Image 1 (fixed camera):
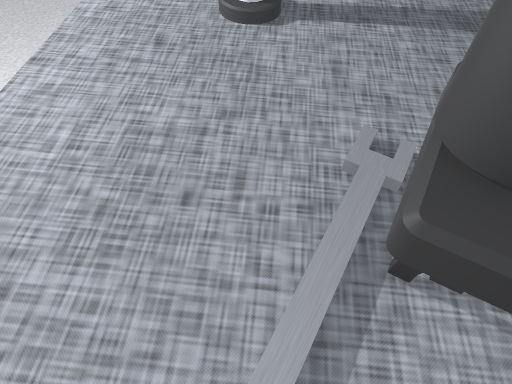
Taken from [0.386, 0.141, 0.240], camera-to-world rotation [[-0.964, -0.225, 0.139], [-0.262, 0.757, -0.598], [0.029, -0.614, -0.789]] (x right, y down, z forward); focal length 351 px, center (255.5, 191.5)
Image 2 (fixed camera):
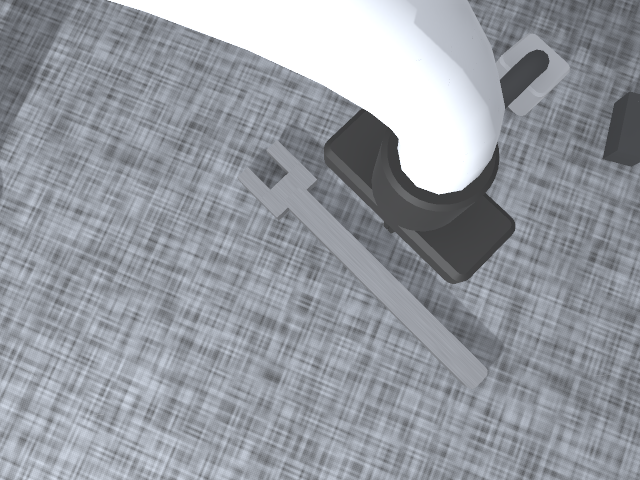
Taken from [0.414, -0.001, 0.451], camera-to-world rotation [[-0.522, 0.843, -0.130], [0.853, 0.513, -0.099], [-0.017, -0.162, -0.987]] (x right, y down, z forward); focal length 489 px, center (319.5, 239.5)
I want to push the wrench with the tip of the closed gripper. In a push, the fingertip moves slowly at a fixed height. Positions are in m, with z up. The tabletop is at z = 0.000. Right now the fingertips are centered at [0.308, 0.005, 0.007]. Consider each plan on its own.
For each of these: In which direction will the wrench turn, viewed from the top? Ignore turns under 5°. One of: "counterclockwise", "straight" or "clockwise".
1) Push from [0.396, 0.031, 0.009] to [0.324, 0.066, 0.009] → counterclockwise
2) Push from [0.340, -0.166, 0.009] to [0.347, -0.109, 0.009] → straight
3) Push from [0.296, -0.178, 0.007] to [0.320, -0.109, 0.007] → straight
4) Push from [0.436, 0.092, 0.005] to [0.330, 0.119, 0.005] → counterclockwise
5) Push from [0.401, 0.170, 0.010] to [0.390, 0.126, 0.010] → straight
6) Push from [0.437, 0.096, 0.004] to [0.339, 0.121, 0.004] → counterclockwise
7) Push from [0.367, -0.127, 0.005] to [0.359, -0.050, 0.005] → straight
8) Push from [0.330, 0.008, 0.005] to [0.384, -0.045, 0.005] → straight
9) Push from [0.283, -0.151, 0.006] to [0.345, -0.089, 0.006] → counterclockwise
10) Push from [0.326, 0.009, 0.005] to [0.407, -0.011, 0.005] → clockwise
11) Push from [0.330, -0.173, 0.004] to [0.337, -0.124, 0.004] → straight
